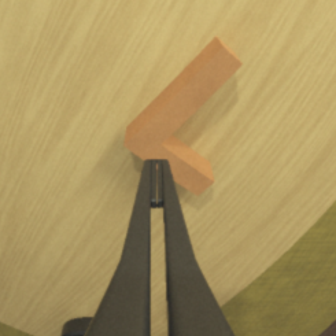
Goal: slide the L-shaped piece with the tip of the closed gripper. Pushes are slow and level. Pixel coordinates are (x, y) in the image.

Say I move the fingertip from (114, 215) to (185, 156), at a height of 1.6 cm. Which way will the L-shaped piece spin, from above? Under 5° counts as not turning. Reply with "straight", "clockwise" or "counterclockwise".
counterclockwise

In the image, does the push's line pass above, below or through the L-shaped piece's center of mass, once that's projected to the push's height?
Below it

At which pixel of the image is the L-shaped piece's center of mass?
(179, 123)

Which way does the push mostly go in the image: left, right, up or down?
right
